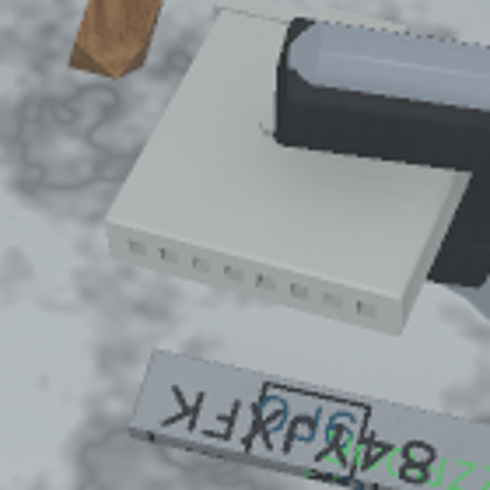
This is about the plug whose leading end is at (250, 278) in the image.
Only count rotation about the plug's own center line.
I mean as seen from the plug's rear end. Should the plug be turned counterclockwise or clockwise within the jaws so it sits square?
Counterclockwise
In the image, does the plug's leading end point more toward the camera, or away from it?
Toward
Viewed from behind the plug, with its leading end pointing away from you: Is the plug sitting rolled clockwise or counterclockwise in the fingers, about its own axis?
Clockwise
